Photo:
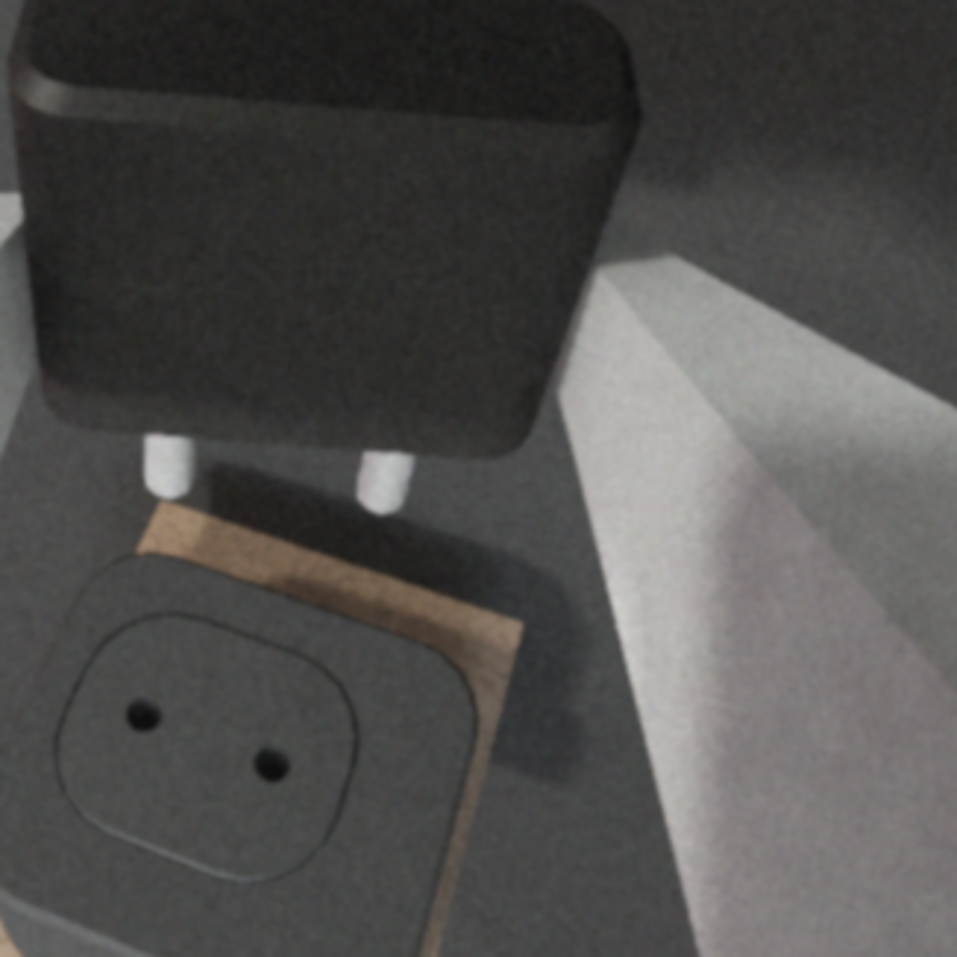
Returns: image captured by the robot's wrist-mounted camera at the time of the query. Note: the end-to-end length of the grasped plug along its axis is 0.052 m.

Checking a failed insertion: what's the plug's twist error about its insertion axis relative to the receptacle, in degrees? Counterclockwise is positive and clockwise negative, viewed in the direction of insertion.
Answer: 18°
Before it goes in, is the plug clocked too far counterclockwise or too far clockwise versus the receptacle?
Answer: counterclockwise
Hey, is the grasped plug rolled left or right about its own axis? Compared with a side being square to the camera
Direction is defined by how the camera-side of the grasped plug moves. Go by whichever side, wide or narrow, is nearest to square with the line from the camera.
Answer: right
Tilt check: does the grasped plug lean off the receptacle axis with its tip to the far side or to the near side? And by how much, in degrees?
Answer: 1 deg to the near side
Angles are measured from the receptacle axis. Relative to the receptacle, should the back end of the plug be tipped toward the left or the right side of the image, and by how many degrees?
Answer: Toward the left side, 3 degrees
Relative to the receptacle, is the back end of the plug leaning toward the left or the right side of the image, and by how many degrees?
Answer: Toward the right side, 3 degrees
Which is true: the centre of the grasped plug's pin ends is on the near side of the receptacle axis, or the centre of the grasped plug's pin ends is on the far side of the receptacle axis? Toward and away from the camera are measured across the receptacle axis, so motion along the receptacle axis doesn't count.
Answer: near side
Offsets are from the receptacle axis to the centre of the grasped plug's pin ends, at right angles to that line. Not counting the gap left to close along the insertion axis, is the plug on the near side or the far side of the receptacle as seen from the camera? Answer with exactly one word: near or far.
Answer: near
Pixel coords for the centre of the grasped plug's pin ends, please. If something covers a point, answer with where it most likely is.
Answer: (275, 486)
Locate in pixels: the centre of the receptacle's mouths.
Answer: (207, 738)
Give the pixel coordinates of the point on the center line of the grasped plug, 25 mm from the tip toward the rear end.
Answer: (295, 314)
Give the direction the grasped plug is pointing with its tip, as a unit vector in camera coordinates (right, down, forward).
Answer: [-0.06, 0.68, 0.73]
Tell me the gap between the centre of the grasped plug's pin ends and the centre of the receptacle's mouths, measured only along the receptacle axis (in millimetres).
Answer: 80
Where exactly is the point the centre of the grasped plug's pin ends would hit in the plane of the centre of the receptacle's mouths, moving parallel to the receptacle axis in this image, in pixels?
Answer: (265, 799)
